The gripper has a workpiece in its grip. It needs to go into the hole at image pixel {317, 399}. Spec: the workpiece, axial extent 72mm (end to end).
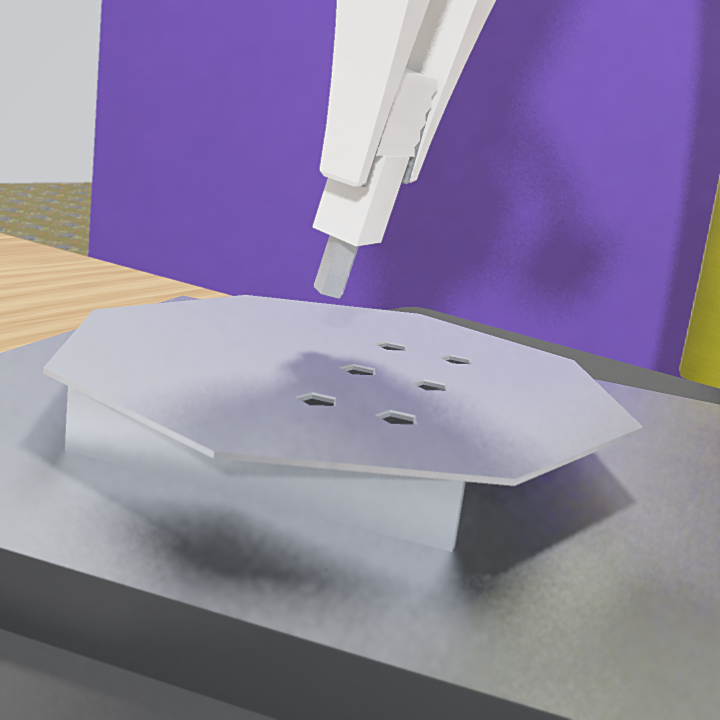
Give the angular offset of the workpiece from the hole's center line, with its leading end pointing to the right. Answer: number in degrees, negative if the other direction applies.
-11
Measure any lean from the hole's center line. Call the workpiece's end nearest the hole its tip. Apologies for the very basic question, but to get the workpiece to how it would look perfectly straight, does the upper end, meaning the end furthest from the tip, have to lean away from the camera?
Yes
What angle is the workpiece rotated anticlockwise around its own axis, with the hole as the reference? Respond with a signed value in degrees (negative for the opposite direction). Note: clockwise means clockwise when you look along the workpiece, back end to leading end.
-7
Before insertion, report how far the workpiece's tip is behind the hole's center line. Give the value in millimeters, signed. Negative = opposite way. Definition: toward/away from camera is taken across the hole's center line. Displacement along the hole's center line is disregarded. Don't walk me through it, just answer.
53
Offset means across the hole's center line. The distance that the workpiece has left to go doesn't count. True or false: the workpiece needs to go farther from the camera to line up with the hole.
False
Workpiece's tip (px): (328, 292)
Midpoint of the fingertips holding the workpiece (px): (369, 179)
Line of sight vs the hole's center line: 72 degrees
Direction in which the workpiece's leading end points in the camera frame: [-0.31, 0.89, 0.32]
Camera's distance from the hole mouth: 26.0 cm
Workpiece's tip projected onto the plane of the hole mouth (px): (321, 349)
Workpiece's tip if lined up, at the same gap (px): (325, 331)
